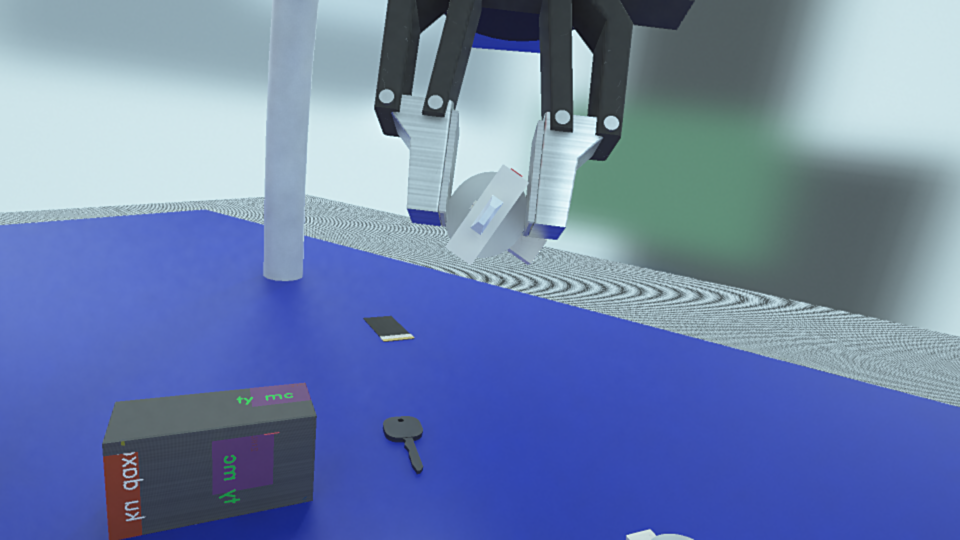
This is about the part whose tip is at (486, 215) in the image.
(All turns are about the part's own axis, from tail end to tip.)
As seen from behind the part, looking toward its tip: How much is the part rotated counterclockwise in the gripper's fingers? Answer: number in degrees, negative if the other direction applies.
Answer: 28
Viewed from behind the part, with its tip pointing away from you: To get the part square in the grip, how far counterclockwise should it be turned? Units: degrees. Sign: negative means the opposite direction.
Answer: -28
